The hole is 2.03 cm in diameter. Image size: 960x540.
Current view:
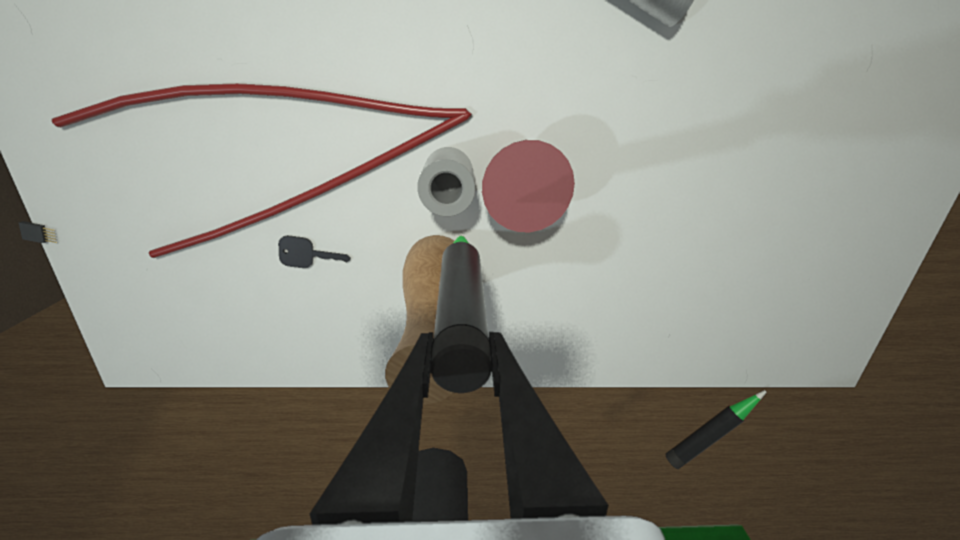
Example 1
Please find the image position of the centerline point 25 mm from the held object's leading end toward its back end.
(461, 251)
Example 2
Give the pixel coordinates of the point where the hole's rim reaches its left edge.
(430, 187)
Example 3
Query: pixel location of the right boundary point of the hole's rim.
(462, 190)
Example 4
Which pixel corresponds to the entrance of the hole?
(446, 188)
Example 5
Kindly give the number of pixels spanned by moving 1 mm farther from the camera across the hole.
1.6
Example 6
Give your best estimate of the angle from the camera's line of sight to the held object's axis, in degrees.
20
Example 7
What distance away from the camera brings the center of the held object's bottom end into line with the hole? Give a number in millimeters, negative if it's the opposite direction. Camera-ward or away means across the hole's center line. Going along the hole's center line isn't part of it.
-16.4
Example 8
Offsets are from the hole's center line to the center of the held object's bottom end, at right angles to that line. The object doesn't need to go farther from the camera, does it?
No, it doesn't.
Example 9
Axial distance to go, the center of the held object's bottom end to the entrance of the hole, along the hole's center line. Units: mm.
Can't tell exactly when looking along the axis: roughly 33 to 61 mm. A side view would settle it.
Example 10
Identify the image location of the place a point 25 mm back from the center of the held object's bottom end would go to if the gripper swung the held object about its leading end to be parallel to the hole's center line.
(461, 251)
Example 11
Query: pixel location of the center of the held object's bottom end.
(461, 235)
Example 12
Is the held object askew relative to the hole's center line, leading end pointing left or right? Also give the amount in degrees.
0°
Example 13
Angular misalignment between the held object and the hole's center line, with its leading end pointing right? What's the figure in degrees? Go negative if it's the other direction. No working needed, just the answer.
0
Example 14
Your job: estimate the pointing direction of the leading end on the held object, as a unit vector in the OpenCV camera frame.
[-0.04, -0.42, 0.91]
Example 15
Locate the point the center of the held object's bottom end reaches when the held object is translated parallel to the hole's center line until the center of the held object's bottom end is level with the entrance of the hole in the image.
(461, 215)
